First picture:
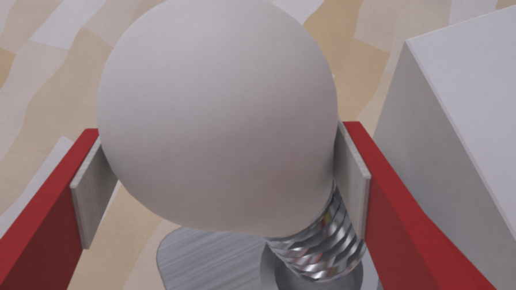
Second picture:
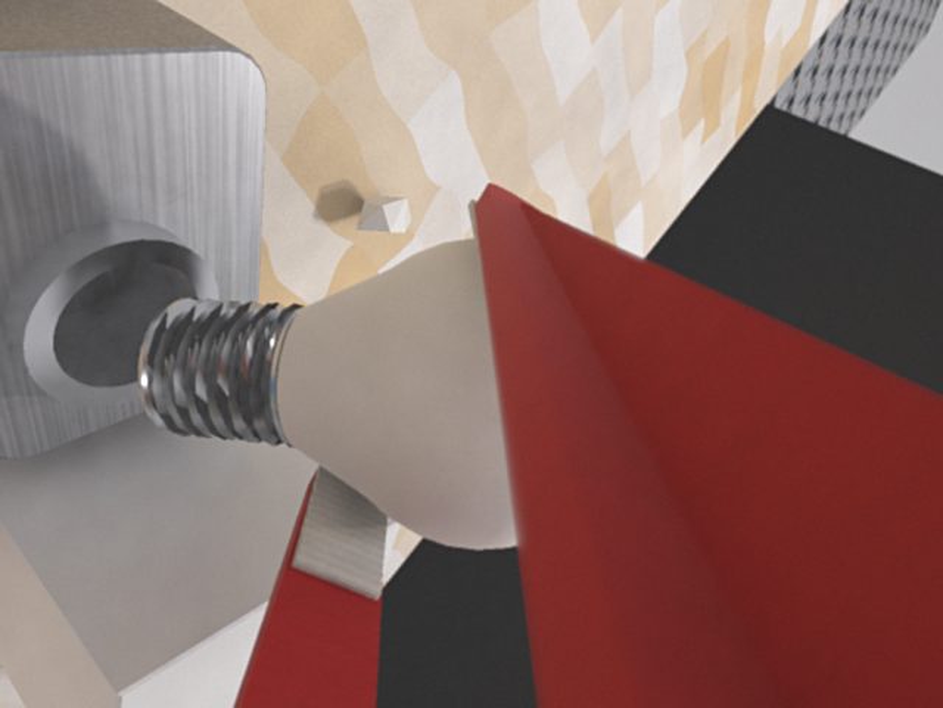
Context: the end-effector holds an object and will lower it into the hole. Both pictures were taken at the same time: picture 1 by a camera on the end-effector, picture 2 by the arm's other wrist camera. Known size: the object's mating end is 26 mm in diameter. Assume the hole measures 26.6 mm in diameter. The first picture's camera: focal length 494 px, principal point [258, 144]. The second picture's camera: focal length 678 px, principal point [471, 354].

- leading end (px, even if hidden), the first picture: [328, 243]
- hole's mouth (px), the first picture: [318, 269]
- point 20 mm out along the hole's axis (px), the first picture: [321, 257]
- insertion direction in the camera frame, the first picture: [0.07, 0.40, 0.91]
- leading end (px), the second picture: [180, 365]
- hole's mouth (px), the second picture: [131, 326]
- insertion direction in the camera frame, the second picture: [-0.73, -0.53, 0.43]
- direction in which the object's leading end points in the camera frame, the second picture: [-0.98, -0.07, 0.19]
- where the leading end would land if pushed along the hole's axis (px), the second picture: [155, 340]
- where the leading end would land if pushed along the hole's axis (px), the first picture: [326, 250]
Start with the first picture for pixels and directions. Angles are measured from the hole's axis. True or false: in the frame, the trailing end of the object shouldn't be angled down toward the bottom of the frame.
False
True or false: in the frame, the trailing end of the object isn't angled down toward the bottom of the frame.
True
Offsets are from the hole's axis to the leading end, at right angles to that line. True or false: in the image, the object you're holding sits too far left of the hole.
False
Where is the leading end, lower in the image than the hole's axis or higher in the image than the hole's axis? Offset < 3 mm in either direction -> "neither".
higher
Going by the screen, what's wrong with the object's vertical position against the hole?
It's high
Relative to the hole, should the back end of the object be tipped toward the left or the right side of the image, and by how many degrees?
Toward the right side, 26 degrees
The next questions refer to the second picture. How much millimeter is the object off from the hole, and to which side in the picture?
1.3 mm to the right
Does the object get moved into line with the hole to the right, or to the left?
left
